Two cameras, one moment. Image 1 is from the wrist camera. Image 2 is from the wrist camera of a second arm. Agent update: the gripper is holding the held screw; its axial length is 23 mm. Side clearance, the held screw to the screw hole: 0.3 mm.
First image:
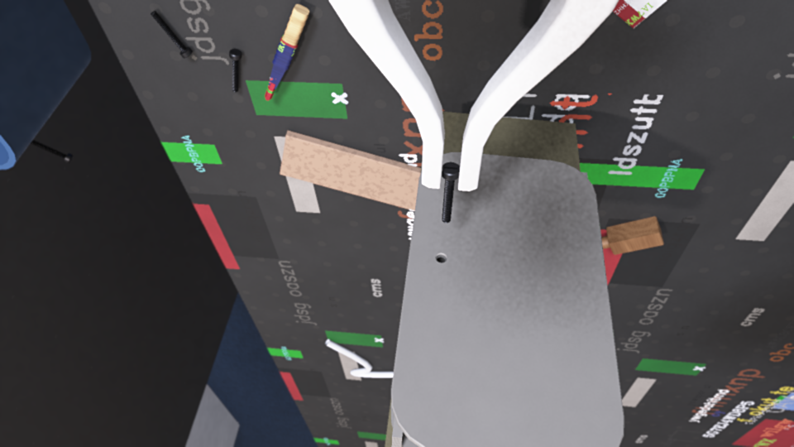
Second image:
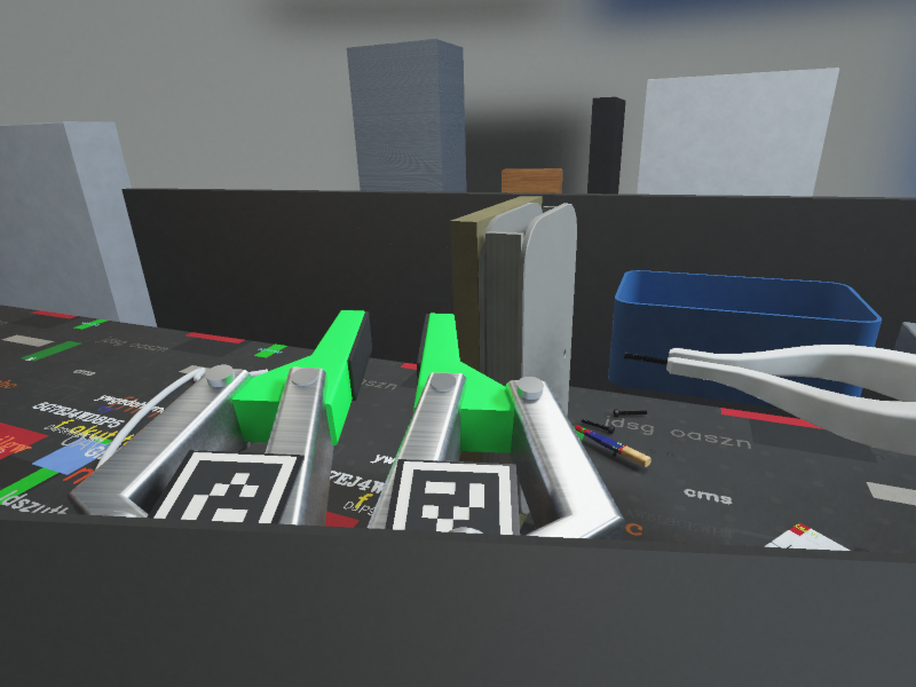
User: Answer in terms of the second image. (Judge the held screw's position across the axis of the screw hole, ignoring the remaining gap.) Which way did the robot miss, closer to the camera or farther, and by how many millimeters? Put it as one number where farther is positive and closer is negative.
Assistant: -1.2 mm

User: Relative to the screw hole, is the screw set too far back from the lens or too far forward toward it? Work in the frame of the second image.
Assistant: Too far forward toward the lens, 1.2 mm.

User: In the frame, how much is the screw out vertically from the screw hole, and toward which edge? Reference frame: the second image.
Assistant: 3.2 mm, toward the top edge

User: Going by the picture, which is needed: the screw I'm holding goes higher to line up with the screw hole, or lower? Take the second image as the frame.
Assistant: lower

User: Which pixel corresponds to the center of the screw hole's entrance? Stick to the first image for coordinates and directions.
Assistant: (441, 257)

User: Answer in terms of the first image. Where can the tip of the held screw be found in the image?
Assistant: (446, 220)

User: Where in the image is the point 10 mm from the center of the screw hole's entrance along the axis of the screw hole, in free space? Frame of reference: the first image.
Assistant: (443, 241)

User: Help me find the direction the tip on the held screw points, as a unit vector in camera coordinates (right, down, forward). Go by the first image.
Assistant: [0.01, 0.64, 0.77]

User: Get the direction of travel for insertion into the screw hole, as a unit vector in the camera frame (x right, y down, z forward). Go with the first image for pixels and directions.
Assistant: [-0.01, 0.61, 0.79]

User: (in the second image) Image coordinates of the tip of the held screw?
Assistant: (624, 355)

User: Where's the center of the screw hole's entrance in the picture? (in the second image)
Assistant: (564, 353)

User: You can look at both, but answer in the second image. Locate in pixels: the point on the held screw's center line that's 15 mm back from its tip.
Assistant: (660, 361)

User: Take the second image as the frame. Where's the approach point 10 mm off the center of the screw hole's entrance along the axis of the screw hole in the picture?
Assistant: (586, 357)

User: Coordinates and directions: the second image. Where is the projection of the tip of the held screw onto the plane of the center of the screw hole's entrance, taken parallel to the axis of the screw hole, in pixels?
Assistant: (565, 347)

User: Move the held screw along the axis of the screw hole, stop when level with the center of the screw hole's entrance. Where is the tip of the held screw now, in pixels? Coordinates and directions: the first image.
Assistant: (440, 265)

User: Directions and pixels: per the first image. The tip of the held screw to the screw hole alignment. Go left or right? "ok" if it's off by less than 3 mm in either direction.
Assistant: ok
